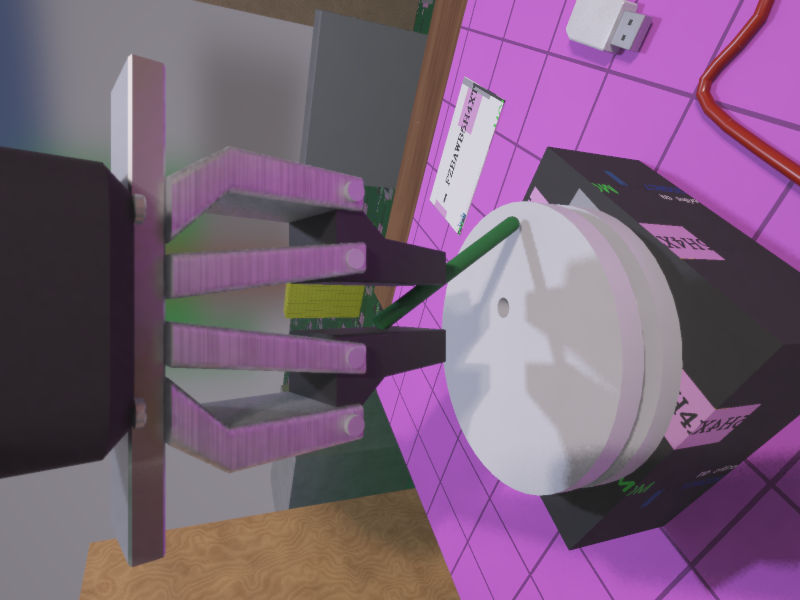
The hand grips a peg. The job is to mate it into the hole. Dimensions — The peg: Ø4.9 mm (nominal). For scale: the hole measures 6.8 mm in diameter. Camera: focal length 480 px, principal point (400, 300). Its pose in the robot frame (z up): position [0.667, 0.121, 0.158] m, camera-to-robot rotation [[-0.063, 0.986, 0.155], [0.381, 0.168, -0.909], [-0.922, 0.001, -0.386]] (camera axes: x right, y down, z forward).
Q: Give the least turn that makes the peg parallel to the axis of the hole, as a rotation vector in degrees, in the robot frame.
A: [5, -34, 0]
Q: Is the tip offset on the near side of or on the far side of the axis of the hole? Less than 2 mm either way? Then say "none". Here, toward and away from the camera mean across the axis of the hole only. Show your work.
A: Tip at (516, 220), hole at (503, 307)
Gap along the axis ≈ 1.8 mm
Pushed straight in, it lands at (521, 220)
Its miss has a component of 14.2 px to the near side
Scale that way ≈ 1.87 px/mm
Offset = 14.2 / 1.87 = 7.6 mm
Answer: Near side
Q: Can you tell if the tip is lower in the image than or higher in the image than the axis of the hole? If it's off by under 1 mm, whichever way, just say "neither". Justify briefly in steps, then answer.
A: Tip at (516, 220), hole at (503, 307)
Gap along the axis ≈ 1.8 mm
Pushed straight in, it lands at (521, 220)
Its miss has a component of 87.7 px toward the top of the picture
Scale that way ≈ 3.13 px/mm
Offset = 87.7 / 3.13 = 28.0 mm
Answer: Higher
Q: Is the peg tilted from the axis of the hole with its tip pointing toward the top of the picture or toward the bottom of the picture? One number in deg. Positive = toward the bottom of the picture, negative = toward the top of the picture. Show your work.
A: Tip at (516, 220)
50 mm back along its center line: (393, 313)
If it were straight, that would be at (363, 208)
The difference has a component of 103.9 px toward the bottom of the picture
At about 3.67 px/mm, that's 103.9 / 3.67 = 28.3 mm
Its rear end leans asin(28.3 / 50) = 34° that way, so its tip points toward the top of the picture
Answer: -34
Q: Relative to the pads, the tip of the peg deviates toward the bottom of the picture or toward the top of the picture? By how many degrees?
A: Up, 35°
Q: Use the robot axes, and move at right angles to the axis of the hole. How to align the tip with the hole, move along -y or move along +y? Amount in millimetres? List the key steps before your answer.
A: Move toward the bottom of the picture ≈ 28.1 mm, along [1.00, 0.08, 0.00]
Move to the far side ≈ 7.6 mm, along [0.08, -1.00, 0.00]
y: 28.1 × 0.08 + 7.6 × -1.0 = -5.4 mm
Answer: -y, 5.4 mm
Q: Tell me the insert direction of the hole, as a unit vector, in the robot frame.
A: [0.00, 0.00, -1.00]
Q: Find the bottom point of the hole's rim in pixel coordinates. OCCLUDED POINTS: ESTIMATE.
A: (502, 317)
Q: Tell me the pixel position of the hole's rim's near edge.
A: (509, 308)
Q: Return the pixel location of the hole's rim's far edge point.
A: (497, 306)
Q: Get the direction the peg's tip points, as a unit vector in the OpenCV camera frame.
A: [0.76, -0.57, 0.31]
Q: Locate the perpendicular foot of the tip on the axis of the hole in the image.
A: (498, 307)
